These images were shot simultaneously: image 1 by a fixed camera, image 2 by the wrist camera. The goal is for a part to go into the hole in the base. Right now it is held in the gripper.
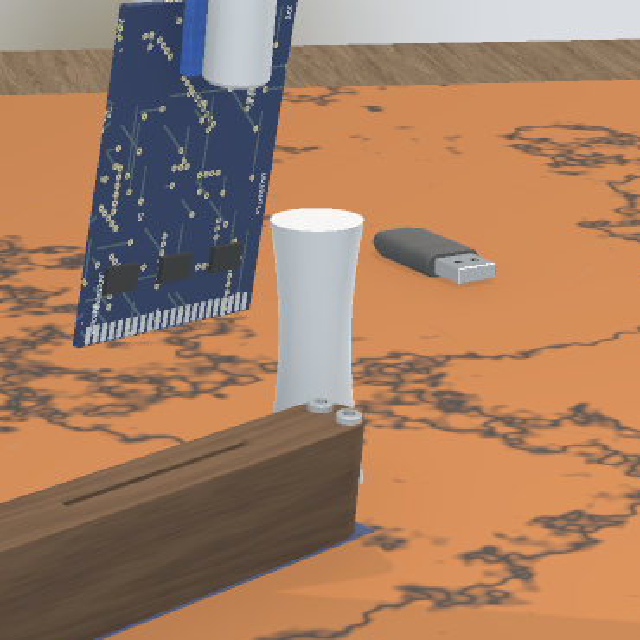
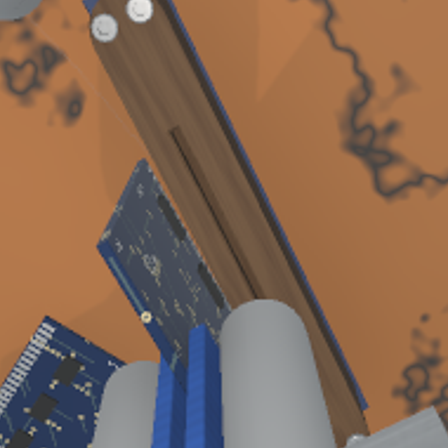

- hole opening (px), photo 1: (157, 470)
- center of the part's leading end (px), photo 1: (164, 327)
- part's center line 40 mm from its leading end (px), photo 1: (193, 127)
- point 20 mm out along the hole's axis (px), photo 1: (164, 374)
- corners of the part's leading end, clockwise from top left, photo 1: (73, 345), (242, 307), (248, 310), (79, 348)
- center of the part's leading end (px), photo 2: (202, 266)
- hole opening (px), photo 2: (223, 226)
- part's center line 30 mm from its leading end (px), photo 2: (200, 314)
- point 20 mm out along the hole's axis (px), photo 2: (224, 255)
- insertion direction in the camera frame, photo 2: [0.00, -0.41, 0.91]
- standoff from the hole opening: 27.8 mm
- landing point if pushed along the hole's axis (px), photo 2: (202, 224)
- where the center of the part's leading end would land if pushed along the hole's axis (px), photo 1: (153, 461)

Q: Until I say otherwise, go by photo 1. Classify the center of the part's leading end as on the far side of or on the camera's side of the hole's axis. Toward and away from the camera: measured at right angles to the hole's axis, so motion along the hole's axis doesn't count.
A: far side

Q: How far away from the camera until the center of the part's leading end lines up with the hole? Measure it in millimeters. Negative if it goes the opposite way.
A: -4.4

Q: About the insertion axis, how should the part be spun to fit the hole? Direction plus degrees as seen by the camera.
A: CW 3°

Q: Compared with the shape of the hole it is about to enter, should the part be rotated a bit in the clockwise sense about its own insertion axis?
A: Yes

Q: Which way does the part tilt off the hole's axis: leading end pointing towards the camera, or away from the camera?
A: towards

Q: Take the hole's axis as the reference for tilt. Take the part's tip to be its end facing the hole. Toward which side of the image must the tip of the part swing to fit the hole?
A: Right

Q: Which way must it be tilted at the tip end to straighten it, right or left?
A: right
